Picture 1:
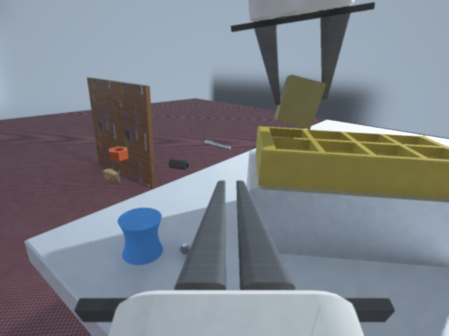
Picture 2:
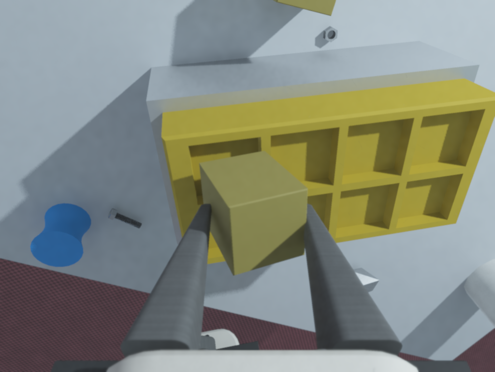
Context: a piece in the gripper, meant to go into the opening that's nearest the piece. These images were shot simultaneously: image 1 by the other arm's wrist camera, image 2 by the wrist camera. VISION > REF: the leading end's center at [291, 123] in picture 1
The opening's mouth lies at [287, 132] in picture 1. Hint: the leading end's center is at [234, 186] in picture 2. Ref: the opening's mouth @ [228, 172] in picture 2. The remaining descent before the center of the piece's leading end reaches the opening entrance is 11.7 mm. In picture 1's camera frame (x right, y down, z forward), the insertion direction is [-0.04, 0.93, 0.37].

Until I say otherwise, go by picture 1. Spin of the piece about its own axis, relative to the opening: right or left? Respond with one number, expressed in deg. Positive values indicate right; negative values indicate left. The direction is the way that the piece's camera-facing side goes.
-2
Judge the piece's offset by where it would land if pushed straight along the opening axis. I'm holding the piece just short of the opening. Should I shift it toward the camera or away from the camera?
I should shift it away from the camera.
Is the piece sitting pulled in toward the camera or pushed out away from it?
Pulled in toward the camera, 2.3 mm.
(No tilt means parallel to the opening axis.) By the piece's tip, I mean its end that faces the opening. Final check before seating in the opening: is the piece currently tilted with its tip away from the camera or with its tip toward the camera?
It is tilted with its tip 8° toward the camera.
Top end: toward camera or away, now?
away
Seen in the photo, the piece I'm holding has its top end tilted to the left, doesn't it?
No
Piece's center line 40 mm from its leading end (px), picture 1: [302, 88]
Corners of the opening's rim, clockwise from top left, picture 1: [268, 127], [302, 129], [309, 138], [271, 136]
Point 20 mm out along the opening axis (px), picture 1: [290, 115]
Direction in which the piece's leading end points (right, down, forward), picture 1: [-0.25, 0.93, 0.28]
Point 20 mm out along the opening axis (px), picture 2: [232, 191]
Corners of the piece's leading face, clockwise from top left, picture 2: [199, 163], [263, 151], [264, 207], [206, 221]
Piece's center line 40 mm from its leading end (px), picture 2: [262, 223]
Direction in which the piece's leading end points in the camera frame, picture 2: [-0.36, -0.43, 0.83]
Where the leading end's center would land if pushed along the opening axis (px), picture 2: [231, 175]
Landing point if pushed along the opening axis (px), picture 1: [289, 133]
